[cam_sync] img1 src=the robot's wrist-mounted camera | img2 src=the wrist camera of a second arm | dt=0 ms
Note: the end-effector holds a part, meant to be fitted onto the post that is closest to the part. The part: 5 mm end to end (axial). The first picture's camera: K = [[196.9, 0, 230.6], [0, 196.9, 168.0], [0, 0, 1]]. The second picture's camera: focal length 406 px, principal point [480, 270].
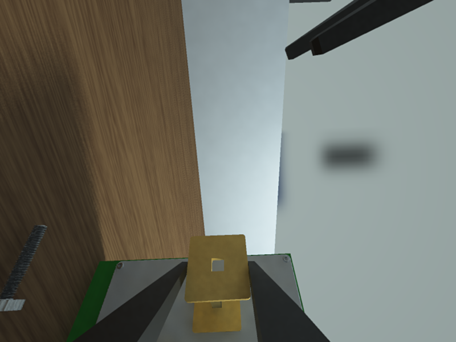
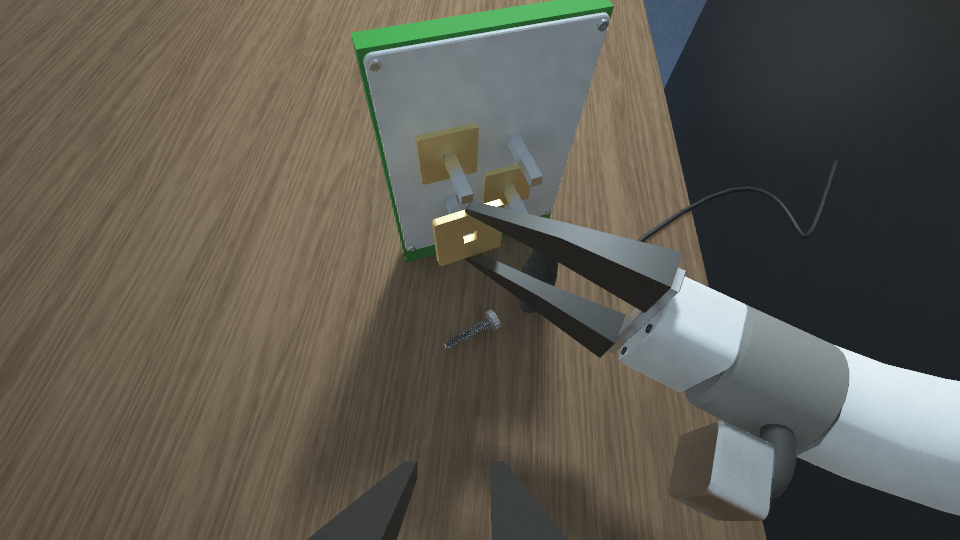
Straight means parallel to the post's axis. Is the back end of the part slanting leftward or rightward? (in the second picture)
It slants rightward.
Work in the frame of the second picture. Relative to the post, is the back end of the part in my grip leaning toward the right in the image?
Yes
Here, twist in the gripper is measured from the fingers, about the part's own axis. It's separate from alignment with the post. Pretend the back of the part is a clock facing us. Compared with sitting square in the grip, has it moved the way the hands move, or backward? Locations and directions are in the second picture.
It has moved backward, 2.5°.
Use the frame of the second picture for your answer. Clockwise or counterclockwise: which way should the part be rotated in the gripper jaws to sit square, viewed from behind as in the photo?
Clockwise
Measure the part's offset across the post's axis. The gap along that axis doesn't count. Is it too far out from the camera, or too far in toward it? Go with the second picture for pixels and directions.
Too far in toward the camera, 7.7 mm.
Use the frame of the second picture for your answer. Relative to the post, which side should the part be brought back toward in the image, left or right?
Right
